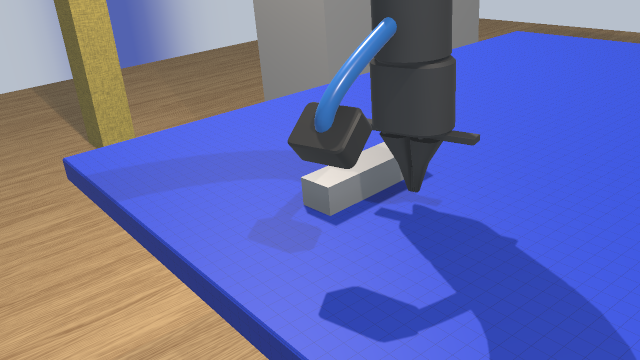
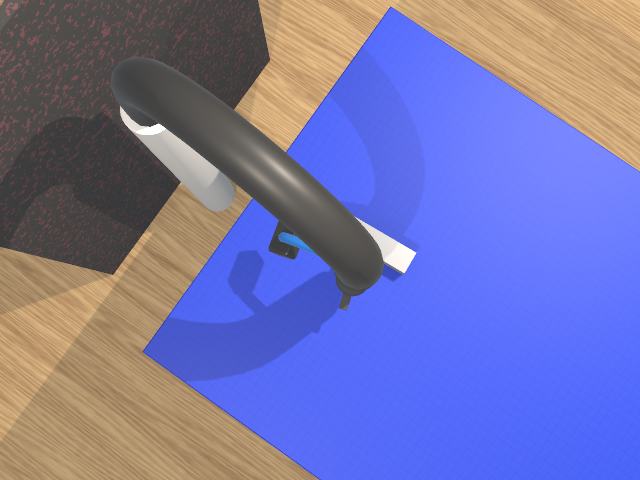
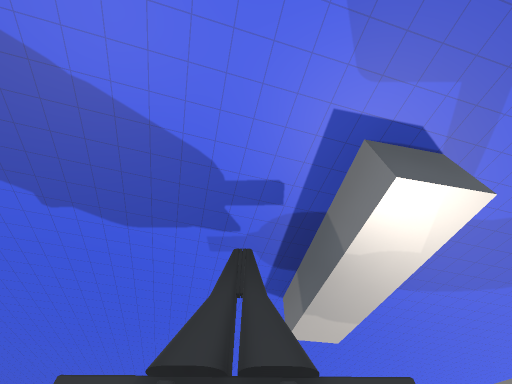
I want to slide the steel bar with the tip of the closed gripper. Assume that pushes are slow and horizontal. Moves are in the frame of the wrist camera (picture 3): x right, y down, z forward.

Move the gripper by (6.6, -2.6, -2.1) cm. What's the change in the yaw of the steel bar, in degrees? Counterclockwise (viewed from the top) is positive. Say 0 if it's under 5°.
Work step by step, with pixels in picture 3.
The push goes from (243, 250) to (389, 203).
In picture 3, it goes mostly right.
The center of mass is at (347, 266). Projected to the push's height, it's at (346, 262).
The push's line passes above the center of mass.
Pushing right, above the center of mass, turns it clockwise.
Answer: -20
